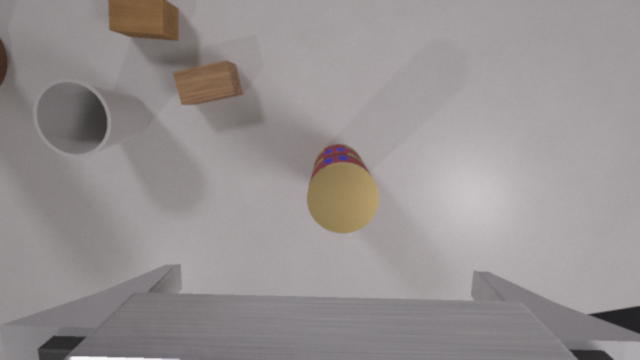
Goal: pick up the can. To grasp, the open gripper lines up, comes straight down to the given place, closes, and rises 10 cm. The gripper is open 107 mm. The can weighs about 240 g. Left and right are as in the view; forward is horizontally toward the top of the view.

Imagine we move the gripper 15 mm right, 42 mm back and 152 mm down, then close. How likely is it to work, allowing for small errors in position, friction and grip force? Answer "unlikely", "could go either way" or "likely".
unlikely
